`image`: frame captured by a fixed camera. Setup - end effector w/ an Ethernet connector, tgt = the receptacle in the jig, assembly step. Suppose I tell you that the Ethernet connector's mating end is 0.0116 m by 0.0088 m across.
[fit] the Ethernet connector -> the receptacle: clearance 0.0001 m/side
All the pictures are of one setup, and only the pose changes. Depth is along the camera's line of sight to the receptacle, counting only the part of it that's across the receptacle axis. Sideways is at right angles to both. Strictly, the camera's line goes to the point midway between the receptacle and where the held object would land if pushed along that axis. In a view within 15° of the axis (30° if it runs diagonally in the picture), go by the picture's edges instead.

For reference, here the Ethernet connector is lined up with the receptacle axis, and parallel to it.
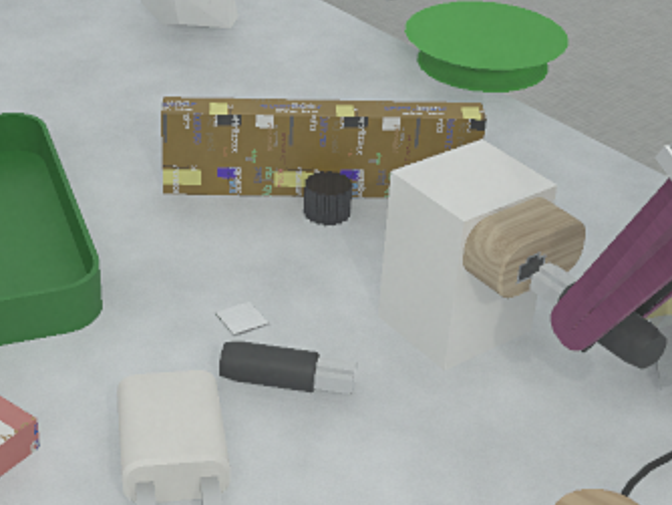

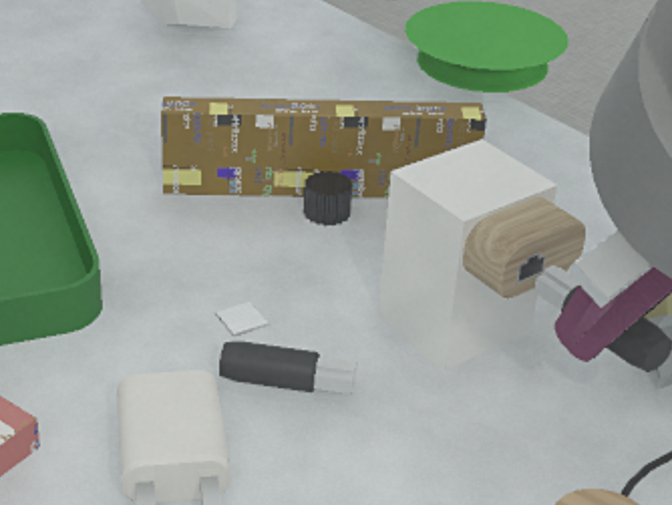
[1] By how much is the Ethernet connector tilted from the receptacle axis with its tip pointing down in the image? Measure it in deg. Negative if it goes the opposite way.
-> 0

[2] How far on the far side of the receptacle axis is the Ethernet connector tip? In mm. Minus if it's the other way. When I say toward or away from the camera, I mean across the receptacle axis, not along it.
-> 0.0

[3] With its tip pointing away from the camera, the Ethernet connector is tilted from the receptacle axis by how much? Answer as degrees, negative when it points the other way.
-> 0

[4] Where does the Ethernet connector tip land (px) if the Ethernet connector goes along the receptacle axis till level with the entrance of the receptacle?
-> (531, 268)

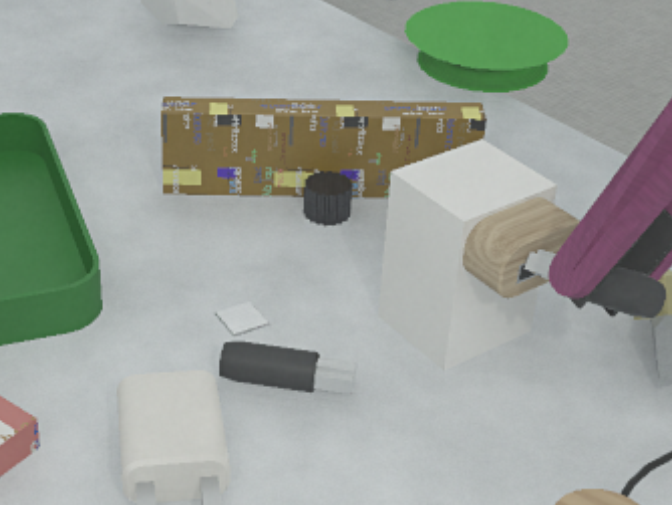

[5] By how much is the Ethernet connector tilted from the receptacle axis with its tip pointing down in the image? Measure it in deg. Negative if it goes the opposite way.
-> +13

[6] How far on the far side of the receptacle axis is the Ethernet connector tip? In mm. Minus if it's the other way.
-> -3.5

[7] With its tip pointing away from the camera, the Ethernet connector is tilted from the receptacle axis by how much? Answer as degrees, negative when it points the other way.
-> +11

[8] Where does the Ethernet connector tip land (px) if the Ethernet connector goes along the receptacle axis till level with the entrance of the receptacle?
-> (530, 260)

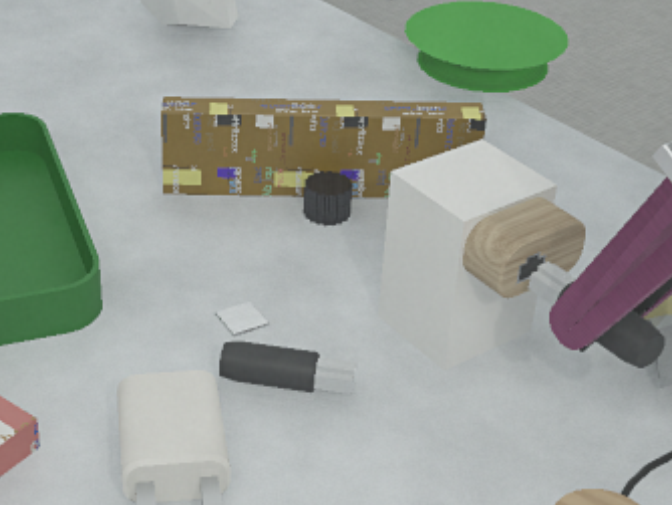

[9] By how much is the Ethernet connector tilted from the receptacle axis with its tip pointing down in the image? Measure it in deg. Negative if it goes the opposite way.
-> 0

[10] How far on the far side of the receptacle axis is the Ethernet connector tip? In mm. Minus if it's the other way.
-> +0.1

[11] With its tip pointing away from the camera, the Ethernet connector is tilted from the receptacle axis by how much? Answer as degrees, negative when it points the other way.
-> 0

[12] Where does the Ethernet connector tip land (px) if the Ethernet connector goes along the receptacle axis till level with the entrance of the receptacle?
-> (531, 269)

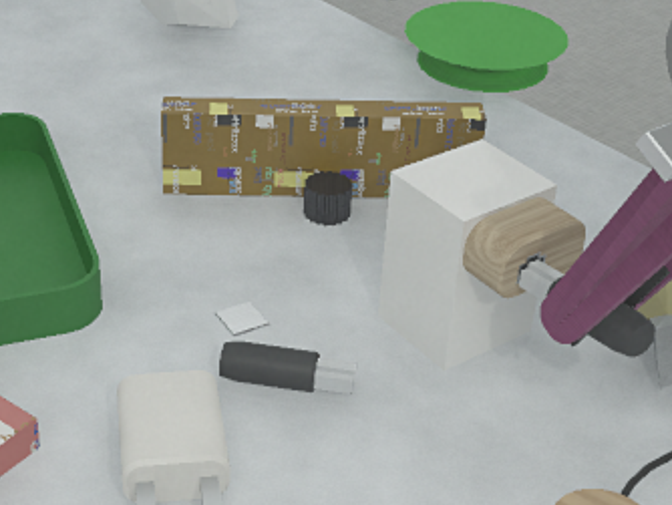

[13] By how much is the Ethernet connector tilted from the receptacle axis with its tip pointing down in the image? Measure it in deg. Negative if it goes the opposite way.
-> +3

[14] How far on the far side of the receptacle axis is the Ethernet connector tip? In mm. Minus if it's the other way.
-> -0.4

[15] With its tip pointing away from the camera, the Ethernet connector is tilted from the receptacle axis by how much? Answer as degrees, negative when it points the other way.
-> +3

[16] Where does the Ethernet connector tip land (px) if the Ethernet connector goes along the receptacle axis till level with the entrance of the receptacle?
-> (528, 272)

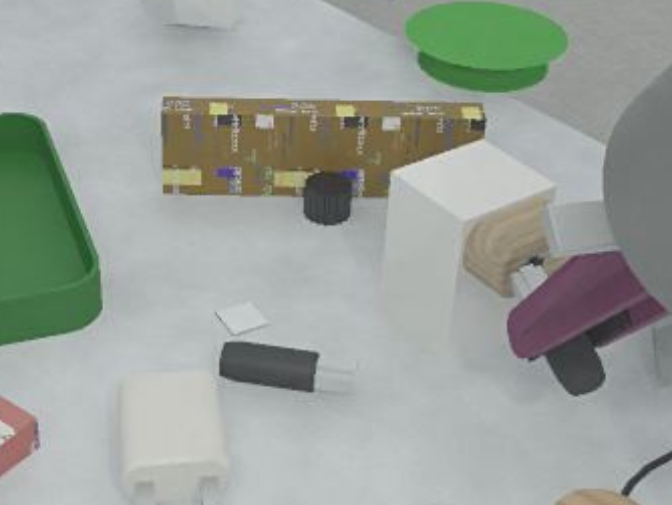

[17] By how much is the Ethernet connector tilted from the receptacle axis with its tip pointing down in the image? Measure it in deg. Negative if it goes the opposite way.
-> -20

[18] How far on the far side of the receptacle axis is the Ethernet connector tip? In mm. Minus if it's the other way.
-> -4.5

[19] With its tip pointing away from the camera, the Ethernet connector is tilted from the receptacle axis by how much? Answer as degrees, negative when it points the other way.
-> +8

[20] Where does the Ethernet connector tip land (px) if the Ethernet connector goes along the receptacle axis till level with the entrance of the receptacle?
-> (520, 272)
